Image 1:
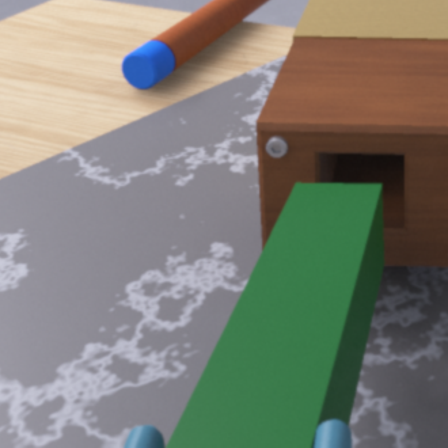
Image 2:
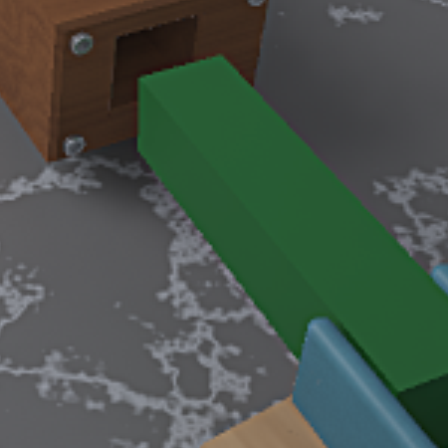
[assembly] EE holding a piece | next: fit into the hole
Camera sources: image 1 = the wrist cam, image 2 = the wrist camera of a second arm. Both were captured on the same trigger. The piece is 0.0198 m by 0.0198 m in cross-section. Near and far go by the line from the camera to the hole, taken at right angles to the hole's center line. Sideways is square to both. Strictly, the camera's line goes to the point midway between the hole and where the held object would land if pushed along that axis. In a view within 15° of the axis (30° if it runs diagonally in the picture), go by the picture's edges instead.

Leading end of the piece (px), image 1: (340,223)
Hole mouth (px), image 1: (361,193)
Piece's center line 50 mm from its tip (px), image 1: (287,379)
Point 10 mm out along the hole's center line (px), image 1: (358,217)
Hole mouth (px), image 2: (156,64)
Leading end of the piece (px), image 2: (179,102)
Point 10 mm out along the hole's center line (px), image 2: (179,91)
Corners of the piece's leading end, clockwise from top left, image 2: (139,77), (221,54), (217,126), (137,150)
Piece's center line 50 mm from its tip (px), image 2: (307,254)
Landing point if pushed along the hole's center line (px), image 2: (143,61)
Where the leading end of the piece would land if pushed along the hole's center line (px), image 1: (347,186)
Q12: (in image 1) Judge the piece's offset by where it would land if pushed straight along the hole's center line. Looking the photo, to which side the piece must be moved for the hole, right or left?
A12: Right
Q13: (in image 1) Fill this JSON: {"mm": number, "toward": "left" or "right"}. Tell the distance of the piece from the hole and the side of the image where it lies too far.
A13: {"mm": 3.8, "toward": "left"}
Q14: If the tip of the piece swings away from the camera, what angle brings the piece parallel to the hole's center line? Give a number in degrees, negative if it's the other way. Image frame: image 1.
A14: -4
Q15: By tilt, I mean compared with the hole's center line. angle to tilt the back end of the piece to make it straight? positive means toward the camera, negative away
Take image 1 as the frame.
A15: -4°
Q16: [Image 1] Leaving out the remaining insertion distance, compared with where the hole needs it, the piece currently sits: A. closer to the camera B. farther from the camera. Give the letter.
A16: A
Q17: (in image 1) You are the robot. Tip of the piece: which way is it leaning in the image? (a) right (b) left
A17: a
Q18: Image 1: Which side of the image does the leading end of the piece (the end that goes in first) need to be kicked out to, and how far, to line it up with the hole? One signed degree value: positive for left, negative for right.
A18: 4°
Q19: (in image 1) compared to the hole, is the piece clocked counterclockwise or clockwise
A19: counterclockwise
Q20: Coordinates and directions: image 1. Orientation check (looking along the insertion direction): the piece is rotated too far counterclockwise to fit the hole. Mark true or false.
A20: True
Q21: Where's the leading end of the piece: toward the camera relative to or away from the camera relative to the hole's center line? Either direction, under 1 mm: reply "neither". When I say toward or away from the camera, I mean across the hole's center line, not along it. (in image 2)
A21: Toward
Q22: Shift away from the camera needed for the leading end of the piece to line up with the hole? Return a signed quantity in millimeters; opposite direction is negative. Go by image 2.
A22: 3.7
